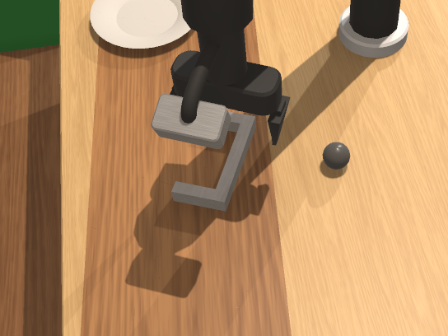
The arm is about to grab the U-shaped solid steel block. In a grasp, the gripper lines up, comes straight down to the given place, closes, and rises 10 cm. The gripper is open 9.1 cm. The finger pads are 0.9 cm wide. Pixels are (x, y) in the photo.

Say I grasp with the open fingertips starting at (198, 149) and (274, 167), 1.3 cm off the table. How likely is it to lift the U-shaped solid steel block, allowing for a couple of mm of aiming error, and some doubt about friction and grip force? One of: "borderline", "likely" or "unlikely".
likely
